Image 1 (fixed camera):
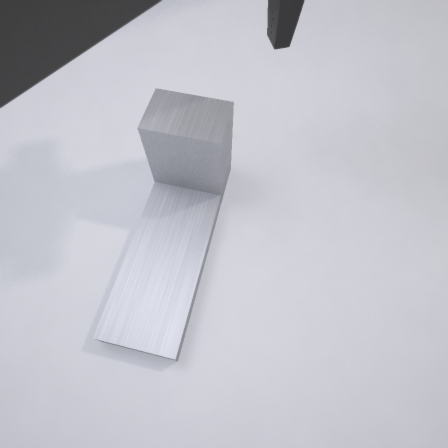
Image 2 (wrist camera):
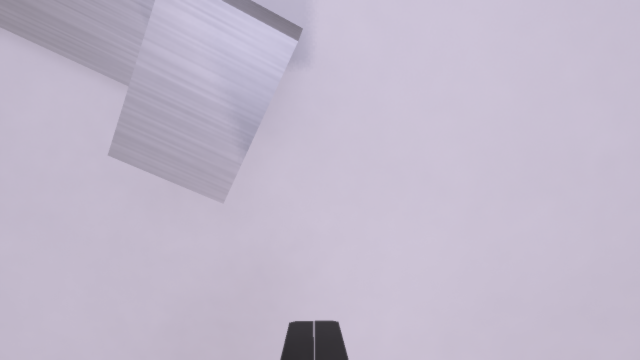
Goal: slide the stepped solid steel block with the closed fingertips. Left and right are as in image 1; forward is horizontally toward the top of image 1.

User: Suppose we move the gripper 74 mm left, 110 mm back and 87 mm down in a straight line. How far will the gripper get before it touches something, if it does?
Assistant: About 46 mm
